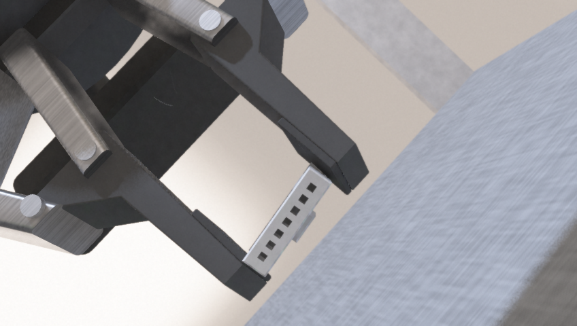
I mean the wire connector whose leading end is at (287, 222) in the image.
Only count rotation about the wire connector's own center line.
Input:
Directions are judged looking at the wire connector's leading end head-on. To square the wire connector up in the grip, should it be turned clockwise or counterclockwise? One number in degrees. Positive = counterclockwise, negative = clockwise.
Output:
-8
